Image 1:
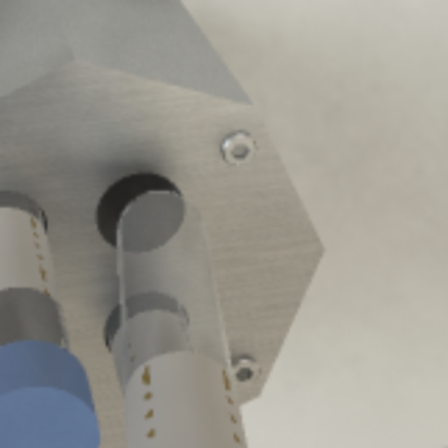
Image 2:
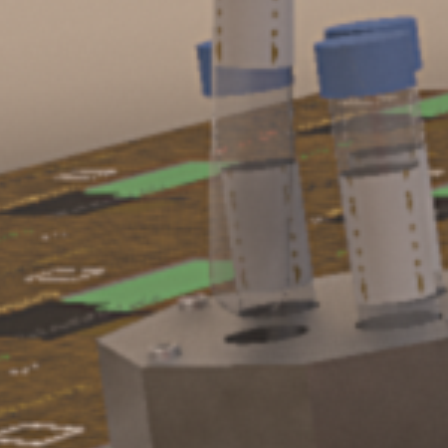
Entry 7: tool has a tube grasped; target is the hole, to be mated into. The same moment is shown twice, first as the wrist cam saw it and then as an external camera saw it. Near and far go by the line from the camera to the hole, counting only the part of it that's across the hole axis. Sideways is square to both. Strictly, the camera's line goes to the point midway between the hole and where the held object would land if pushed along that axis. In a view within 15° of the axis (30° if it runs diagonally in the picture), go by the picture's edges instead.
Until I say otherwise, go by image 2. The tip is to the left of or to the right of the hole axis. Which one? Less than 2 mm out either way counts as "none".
Left

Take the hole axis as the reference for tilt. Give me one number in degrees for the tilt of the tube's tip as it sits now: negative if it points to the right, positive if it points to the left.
+8°

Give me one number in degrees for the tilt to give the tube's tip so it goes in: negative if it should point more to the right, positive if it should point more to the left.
-8°

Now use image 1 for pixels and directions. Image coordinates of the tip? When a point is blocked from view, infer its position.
(158, 212)

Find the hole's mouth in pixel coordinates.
(140, 213)

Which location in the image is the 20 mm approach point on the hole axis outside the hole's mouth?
(163, 274)

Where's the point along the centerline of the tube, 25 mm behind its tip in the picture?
(168, 295)

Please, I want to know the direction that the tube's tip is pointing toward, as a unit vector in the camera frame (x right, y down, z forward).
[0.01, -0.34, 0.94]

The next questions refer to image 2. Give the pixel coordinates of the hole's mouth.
(266, 334)

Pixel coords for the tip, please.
(249, 316)

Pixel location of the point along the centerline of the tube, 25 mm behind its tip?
(251, 187)

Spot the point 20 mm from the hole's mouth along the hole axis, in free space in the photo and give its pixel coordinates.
(252, 232)

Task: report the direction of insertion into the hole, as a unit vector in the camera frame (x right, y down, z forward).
[0.14, 0.99, 0.06]

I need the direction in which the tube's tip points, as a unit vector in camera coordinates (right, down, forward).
[-0.01, 1.00, 0.07]

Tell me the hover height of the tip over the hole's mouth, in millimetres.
4.3 mm

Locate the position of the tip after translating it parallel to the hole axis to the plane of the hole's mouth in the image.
(252, 338)

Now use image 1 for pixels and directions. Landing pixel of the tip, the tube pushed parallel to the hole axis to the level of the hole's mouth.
(153, 200)
